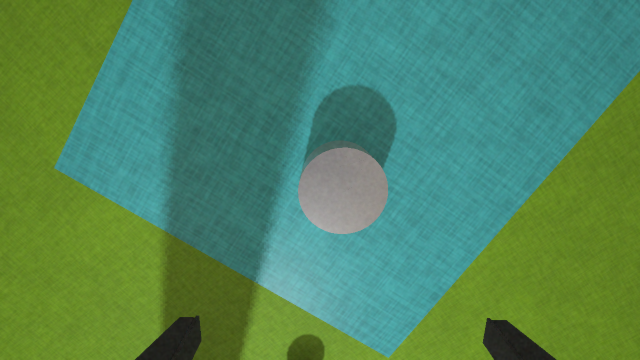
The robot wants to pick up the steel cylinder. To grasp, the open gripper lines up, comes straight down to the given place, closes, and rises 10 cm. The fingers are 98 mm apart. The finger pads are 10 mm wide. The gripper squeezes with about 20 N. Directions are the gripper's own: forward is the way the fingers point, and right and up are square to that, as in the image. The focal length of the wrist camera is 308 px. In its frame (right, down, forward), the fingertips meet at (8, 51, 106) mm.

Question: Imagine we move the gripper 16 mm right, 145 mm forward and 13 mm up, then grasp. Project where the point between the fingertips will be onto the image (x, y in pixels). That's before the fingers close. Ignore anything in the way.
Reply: (348, 184)

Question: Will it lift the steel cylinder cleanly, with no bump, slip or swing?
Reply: Yes
